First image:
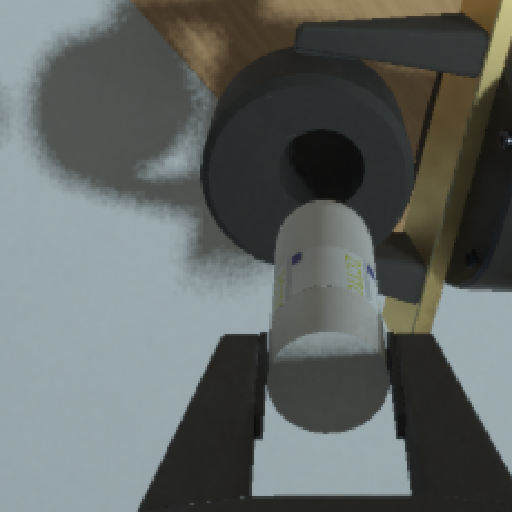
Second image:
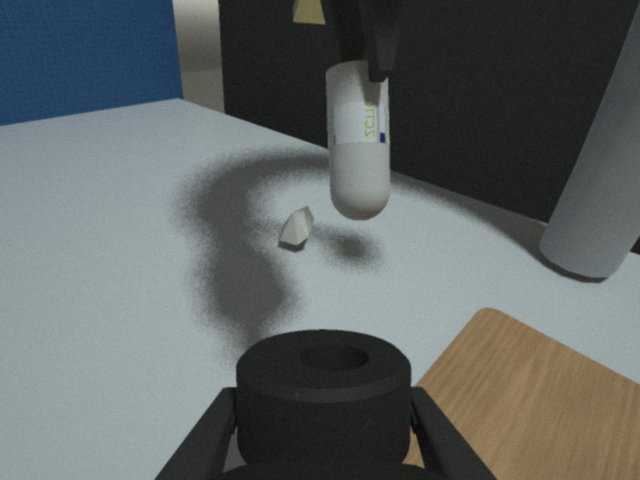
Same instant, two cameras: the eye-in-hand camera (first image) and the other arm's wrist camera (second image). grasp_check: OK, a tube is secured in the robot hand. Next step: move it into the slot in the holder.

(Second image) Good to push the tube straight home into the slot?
Not yet. Move the tube 7.7 mm left and 2.6 mm to the near side. Then push it straight in.
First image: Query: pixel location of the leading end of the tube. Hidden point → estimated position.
(323, 224)
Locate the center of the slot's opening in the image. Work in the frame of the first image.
(321, 169)
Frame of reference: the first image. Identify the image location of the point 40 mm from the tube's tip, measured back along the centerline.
(327, 369)
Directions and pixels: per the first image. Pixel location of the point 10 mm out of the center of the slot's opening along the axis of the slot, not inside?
(322, 188)
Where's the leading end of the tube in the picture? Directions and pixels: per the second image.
(360, 220)
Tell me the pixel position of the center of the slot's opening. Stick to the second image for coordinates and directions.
(334, 356)
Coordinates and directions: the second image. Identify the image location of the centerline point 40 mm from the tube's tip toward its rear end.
(356, 83)
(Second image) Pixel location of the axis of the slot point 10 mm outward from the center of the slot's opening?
(334, 323)
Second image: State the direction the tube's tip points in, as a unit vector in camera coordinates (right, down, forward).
[0.04, 1.00, 0.08]
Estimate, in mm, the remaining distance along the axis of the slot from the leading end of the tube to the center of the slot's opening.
41.0 mm
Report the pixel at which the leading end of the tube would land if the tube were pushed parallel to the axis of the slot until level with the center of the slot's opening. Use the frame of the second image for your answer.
(359, 353)
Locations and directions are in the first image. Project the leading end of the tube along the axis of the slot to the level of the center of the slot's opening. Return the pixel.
(320, 138)
